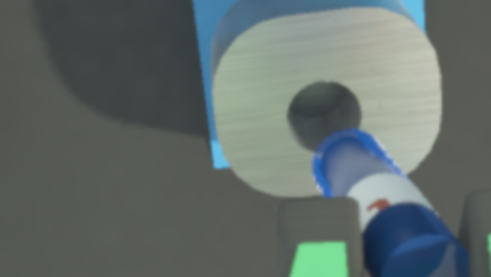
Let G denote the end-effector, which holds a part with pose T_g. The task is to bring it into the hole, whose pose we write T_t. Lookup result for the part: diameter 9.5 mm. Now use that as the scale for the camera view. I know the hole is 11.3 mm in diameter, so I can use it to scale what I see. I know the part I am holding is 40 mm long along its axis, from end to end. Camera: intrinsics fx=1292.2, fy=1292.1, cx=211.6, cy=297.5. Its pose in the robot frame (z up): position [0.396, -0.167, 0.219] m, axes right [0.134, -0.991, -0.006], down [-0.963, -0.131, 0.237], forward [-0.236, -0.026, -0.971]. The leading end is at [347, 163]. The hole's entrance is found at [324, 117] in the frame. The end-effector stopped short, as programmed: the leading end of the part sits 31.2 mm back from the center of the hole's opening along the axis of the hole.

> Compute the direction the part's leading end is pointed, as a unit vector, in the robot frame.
[0.14, 0.12, -0.98]
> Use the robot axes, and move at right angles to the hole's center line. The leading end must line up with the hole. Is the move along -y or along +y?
-y
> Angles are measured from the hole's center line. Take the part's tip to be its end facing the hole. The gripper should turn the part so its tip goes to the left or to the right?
So the tip goes to the right.
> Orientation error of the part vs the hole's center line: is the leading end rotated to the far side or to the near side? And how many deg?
Far side, 1°
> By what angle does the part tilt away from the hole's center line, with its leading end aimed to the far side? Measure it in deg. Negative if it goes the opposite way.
1
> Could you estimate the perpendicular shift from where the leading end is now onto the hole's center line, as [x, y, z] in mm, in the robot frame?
[-3.4, -0.7, -0.7]
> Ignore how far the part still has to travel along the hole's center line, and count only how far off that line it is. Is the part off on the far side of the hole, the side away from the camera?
No
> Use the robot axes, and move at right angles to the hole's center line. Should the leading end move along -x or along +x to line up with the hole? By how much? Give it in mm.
-x, 3.4 mm
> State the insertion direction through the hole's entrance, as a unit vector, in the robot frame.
[0.19, 0.05, -0.98]
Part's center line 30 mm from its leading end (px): [402, 243]
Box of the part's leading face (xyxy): [314, 130, 380, 195]
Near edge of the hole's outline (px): [312, 83]
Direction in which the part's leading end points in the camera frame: [-0.10, -0.38, 0.92]
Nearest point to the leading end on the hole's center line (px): [347, 189]
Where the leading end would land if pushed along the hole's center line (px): [323, 94]
